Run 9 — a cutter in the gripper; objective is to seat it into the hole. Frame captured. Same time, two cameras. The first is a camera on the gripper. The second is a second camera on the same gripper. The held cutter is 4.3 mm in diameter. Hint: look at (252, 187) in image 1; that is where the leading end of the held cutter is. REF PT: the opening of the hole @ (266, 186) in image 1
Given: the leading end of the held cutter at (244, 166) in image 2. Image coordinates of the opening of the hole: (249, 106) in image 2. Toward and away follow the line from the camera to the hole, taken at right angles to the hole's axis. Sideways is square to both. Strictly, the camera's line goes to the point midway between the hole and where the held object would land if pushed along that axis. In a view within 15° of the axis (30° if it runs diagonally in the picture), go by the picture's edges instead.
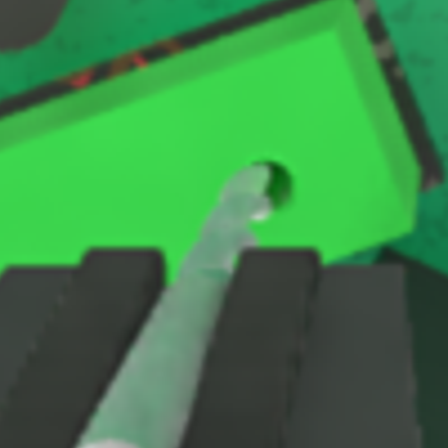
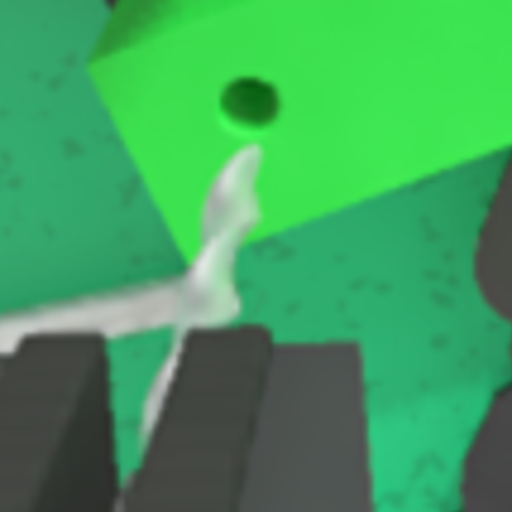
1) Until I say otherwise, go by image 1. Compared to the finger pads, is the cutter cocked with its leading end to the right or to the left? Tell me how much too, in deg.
left, 3 degrees

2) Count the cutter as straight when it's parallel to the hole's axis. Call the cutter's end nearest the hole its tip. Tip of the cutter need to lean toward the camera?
Yes

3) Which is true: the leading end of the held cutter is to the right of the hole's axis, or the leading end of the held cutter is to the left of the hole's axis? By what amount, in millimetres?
left, 1 mm

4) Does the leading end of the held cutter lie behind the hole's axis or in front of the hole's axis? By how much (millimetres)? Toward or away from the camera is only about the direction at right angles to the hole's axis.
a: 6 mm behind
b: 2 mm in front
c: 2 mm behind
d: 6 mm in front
b

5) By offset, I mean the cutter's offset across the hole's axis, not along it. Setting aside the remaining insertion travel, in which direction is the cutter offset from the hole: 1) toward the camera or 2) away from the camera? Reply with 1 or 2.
1
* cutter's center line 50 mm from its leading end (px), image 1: (155, 393)
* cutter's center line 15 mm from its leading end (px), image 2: (213, 284)
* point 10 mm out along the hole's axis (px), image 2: (234, 162)
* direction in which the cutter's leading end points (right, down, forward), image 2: [0.03, -0.42, 0.91]
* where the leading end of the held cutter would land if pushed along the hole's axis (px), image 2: (253, 130)
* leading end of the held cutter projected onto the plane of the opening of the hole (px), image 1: (263, 164)
